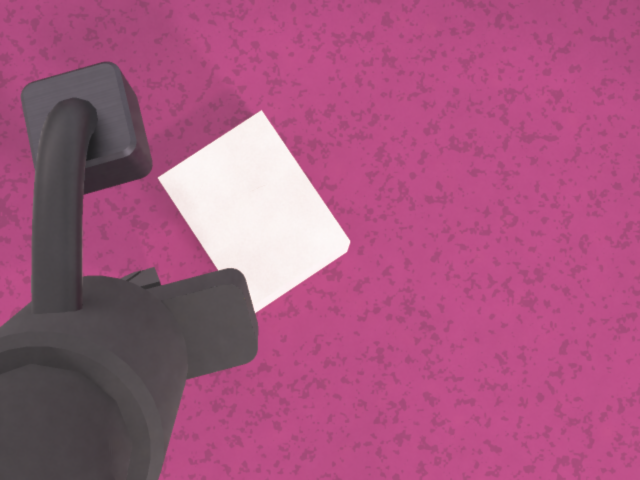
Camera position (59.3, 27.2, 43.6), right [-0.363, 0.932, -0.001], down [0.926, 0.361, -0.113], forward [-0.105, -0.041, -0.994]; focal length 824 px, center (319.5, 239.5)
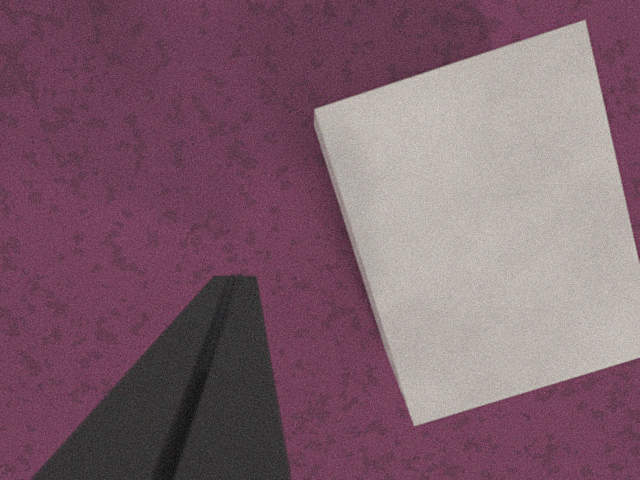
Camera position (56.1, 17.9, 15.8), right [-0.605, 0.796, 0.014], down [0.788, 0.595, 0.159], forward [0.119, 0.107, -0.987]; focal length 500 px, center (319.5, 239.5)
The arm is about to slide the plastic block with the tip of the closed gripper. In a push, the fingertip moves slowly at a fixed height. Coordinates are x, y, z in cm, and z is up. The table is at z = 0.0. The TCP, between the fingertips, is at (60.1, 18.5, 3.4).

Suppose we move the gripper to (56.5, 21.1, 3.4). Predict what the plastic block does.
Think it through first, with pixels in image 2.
The push goes from (237, 299) to (404, 248).
In image 2, it goes mostly right.
The center of mass is at (461, 222). Projected to the push's height, it's at (472, 226).
The push's line passes through the center of mass.
Pushing right, through the center of mass, slides it with almost no turn.
Answer: It slides along with almost no turn.

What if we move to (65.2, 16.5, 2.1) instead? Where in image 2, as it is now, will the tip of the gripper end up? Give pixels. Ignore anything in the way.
(87, 382)

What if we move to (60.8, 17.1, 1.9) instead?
(190, 275)

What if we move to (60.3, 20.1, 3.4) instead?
(283, 341)
